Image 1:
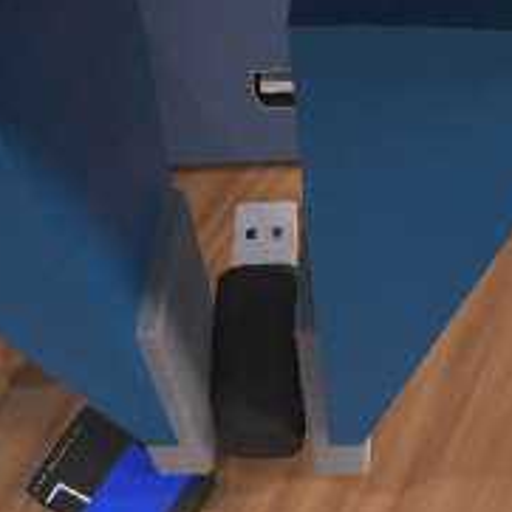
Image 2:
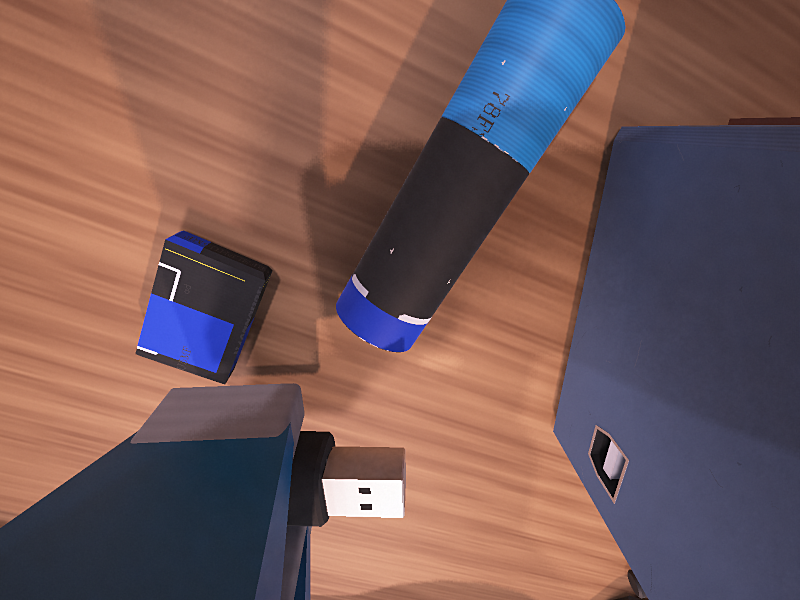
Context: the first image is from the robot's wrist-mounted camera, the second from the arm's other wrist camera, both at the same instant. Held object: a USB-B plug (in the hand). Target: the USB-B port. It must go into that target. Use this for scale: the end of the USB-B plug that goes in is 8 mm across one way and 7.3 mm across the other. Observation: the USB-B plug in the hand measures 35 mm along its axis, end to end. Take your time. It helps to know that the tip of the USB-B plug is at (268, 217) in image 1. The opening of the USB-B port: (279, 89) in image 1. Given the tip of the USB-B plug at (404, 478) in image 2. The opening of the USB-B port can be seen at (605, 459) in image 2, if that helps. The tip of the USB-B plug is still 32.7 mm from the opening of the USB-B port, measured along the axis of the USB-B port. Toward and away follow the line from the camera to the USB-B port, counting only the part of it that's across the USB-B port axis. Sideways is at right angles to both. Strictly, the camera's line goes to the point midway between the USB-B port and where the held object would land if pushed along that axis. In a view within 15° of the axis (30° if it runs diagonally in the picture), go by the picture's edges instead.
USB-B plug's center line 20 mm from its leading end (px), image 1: (263, 337)
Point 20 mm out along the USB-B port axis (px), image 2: (483, 465)
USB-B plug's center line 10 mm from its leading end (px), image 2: (341, 477)
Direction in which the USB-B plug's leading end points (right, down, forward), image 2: [1.00, -0.01, -0.06]
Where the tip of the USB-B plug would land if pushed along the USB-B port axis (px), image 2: (608, 468)
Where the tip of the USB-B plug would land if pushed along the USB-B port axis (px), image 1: (282, 84)

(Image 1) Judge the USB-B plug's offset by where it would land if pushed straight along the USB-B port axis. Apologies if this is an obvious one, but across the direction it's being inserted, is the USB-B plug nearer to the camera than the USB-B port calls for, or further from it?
nearer

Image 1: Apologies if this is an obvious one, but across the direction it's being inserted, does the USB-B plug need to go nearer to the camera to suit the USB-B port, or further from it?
further

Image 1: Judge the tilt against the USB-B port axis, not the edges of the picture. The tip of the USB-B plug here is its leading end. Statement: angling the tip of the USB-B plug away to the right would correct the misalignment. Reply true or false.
true

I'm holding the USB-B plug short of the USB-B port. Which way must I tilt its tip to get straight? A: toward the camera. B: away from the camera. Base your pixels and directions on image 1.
B

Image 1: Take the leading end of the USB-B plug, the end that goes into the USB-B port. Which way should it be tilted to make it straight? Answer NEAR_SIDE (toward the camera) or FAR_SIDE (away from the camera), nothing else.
FAR_SIDE
